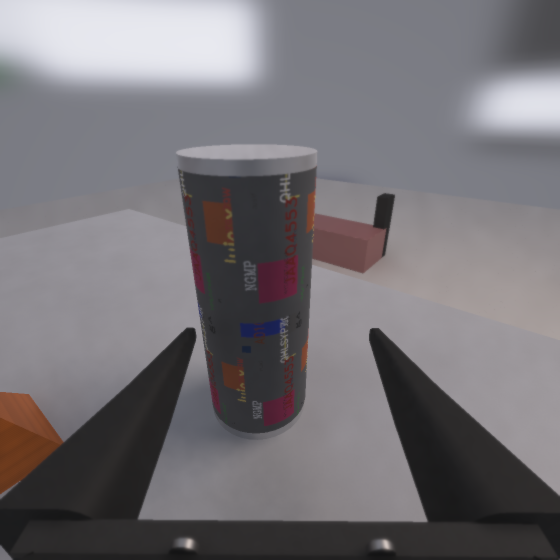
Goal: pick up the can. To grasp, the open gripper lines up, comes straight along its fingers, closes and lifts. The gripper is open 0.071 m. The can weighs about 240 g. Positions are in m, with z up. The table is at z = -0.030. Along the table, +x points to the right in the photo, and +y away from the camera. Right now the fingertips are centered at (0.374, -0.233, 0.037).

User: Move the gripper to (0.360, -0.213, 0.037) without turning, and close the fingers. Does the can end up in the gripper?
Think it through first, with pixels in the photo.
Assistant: Open fingertips: (176, 307) and (328, 307)
Their height above the table: 0.067 m
Way in: clear.
The fingers overlap it by 0.020 m from their tips.
Width at the pads: 0.050 m
Once gripped, the pads press on it about 15° from head-on.
Weight: about 240 g
Center of mass: (254, 299)
The pads can hold that.
Answer: Yes

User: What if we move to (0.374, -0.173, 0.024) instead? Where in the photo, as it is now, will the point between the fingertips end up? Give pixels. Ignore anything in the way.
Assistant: (281, 288)

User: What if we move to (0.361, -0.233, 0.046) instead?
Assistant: (250, 315)
